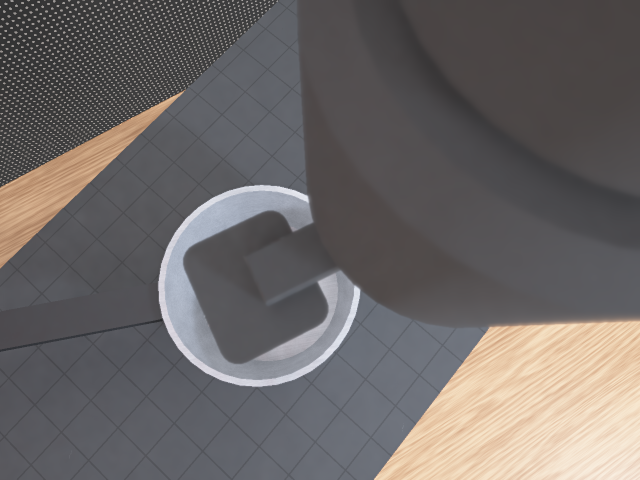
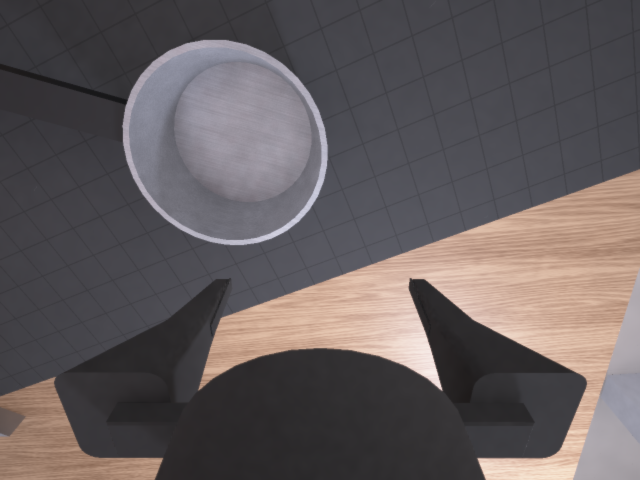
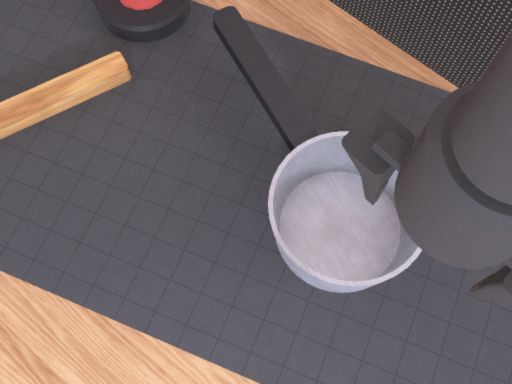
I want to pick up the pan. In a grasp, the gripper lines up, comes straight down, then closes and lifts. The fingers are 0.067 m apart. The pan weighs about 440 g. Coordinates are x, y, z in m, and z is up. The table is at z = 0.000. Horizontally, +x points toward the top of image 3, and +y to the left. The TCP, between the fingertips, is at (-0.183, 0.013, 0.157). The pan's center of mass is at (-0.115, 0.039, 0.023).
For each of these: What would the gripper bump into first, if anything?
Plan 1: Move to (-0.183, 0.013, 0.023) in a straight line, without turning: Nothing
